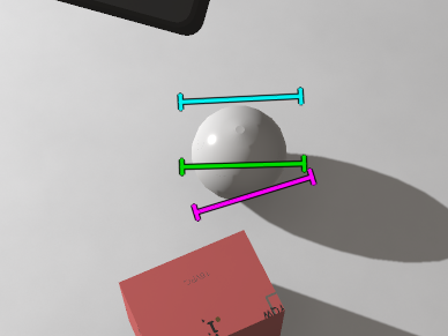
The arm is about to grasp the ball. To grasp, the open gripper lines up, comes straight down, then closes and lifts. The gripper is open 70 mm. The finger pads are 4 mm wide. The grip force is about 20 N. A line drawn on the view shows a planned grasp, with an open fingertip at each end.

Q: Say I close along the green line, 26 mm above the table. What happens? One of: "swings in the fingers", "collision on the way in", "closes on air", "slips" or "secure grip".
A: secure grip
